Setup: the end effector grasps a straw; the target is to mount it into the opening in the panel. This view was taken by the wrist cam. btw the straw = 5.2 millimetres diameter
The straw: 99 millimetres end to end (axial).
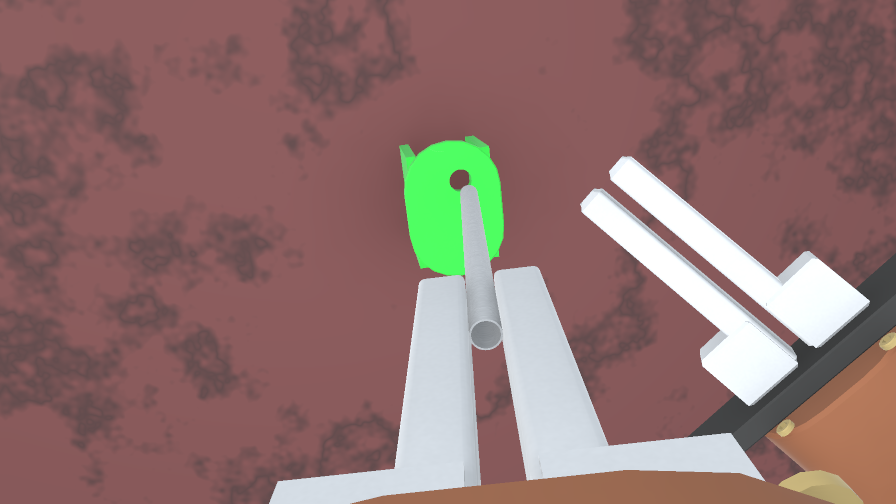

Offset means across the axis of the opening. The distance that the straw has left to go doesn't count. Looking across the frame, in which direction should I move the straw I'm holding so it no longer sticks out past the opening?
To the left.
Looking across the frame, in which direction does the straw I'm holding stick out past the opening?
To the right.
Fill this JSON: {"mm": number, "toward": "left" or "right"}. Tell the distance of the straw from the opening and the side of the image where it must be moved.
{"mm": 1.6, "toward": "left"}
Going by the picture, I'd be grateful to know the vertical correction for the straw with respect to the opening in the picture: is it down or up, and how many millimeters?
Up, 3.0 mm
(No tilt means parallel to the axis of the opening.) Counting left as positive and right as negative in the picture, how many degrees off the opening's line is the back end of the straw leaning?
8.4°
